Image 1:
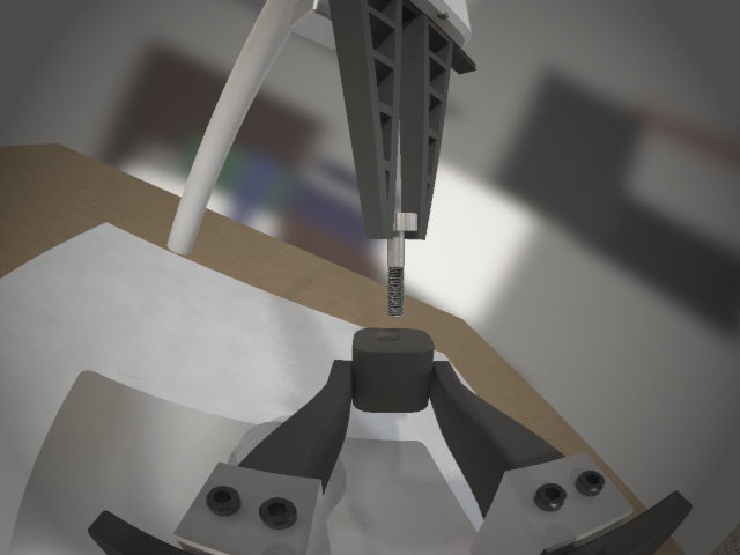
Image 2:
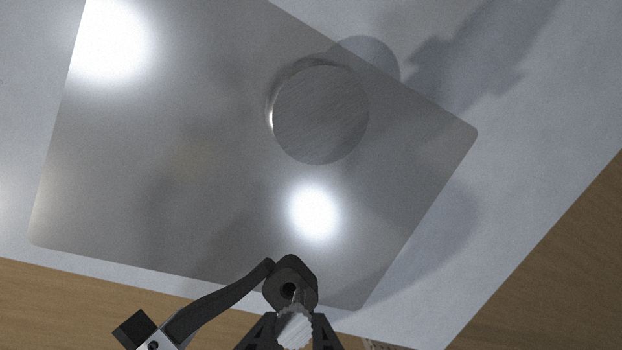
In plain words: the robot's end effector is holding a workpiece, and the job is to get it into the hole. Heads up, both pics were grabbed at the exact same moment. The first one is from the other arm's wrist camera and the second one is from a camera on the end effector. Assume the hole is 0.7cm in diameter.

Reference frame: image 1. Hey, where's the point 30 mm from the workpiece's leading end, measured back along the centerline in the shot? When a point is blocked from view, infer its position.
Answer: (396, 228)

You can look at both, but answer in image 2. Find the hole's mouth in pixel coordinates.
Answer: (289, 290)

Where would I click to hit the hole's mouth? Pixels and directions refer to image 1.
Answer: (386, 336)

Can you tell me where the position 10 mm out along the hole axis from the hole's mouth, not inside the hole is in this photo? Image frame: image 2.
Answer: (287, 298)

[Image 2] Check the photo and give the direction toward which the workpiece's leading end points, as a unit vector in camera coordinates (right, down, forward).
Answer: [0.04, 0.00, 1.00]

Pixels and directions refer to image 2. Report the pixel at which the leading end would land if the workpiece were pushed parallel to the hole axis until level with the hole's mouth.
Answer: (300, 288)

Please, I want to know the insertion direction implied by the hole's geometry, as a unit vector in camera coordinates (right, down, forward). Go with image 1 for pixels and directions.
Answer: [-0.02, 0.99, 0.15]

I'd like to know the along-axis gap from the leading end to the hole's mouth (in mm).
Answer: 6 mm

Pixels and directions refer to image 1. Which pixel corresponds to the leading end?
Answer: (395, 315)

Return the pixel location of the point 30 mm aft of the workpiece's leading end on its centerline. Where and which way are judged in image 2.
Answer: (294, 323)

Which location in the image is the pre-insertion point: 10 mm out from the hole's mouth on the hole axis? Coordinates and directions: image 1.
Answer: (387, 308)

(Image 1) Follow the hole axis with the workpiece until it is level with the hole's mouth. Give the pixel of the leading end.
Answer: (394, 331)

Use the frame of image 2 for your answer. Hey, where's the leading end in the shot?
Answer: (300, 293)
